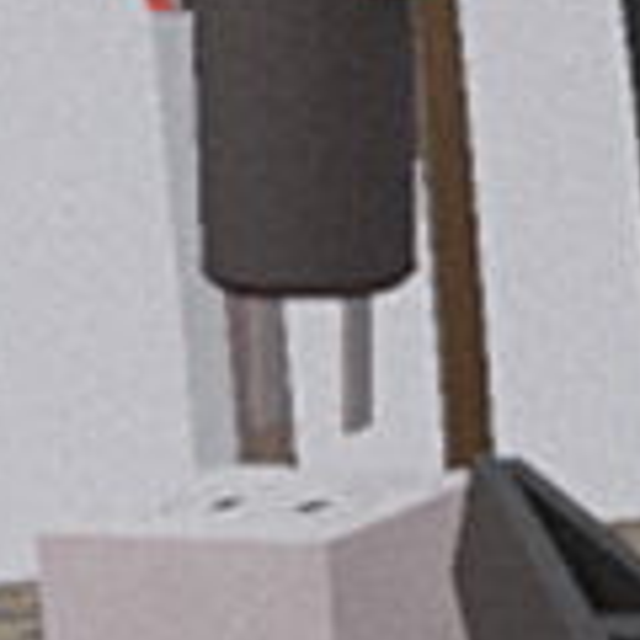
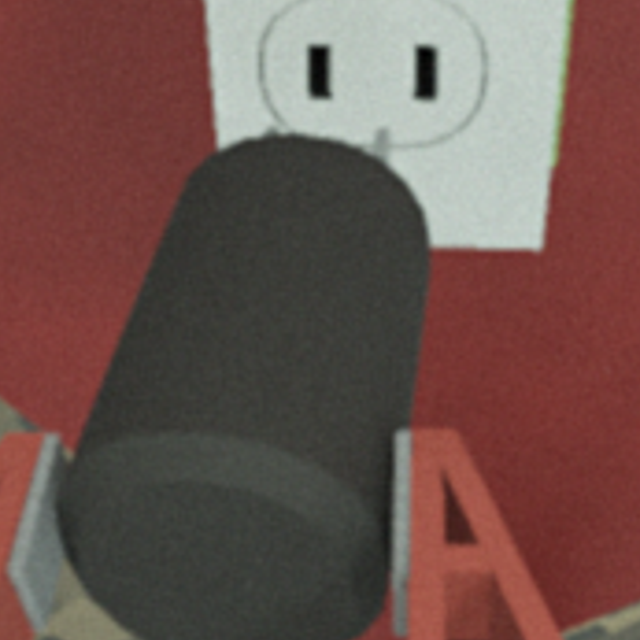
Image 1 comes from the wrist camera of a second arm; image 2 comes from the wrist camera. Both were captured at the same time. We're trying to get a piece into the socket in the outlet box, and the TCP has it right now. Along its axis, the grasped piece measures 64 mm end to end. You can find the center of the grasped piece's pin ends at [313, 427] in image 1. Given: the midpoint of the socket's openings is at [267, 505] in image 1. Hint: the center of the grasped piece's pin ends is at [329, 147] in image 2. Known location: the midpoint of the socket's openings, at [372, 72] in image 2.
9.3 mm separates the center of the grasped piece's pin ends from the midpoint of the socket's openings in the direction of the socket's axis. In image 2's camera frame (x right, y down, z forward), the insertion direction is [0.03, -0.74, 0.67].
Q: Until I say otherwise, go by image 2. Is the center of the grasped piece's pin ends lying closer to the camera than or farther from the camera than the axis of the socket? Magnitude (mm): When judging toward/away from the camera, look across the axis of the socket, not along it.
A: farther, 5.4 mm

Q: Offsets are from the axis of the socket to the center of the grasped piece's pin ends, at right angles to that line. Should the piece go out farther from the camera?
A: No

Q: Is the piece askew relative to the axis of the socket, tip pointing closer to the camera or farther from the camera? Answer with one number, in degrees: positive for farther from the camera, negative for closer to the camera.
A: +1

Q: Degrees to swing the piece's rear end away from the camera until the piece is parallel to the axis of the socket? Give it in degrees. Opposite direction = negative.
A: +1

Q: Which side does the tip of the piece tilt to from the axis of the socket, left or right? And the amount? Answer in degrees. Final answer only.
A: right, 5°
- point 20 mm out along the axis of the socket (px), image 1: [255, 349]
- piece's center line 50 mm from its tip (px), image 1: [303, 31]
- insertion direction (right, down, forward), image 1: [0.11, 0.97, 0.21]
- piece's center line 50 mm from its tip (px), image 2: [246, 456]
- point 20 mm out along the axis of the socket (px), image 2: [366, 162]
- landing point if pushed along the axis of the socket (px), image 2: [334, 107]
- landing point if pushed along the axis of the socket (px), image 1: [318, 499]
